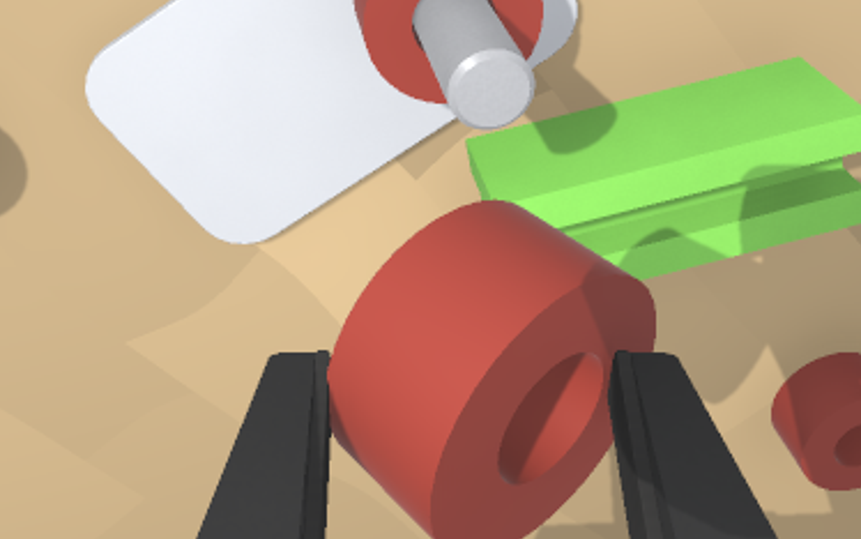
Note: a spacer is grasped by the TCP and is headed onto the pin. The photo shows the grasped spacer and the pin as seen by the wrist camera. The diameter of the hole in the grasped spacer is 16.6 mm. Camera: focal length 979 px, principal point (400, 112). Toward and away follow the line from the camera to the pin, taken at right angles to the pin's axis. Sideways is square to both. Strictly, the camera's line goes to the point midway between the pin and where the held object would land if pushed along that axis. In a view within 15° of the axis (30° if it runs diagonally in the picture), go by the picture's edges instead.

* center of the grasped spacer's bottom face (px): (442, 331)
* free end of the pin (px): (493, 93)
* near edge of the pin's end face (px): (481, 61)
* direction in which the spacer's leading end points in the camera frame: [-0.64, -0.39, 0.66]
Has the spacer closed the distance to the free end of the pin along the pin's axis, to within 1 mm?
no
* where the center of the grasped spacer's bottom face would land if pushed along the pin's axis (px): (384, 133)
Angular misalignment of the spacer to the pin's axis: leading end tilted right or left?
left
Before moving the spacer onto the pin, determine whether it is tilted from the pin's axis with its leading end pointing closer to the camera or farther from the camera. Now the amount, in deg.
closer, 14°
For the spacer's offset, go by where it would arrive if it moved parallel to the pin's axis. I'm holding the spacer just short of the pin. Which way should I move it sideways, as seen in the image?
Right.
